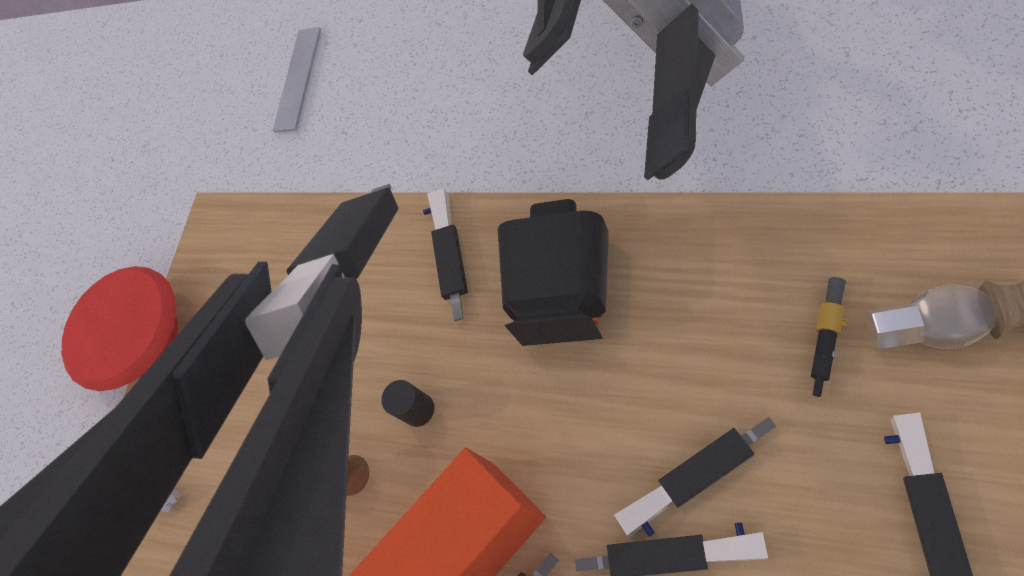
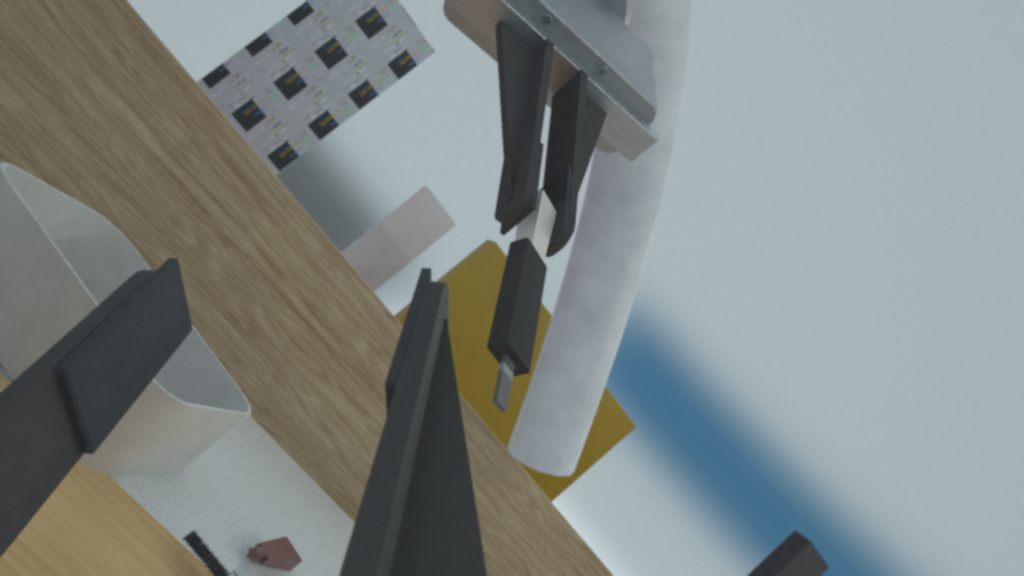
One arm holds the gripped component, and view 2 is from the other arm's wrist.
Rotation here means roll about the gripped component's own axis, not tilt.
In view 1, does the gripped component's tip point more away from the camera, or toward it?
Away

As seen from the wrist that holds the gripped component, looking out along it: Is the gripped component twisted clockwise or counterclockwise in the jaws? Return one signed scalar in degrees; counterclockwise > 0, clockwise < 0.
21
